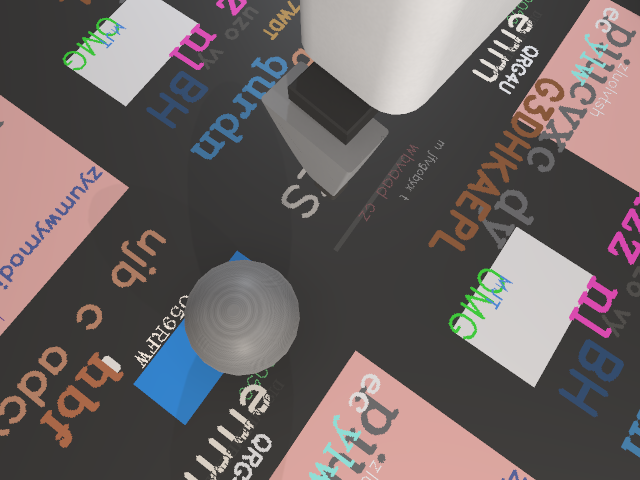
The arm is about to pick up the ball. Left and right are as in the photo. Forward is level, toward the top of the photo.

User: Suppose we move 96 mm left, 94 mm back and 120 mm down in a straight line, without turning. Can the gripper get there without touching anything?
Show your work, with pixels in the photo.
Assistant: Path of the gripper's tip: (397, 114) to (201, 368)
Height above the table: 179 mm to 59 mm
After 164 mm, a finger hits the ball at (251, 302).
Answer: No
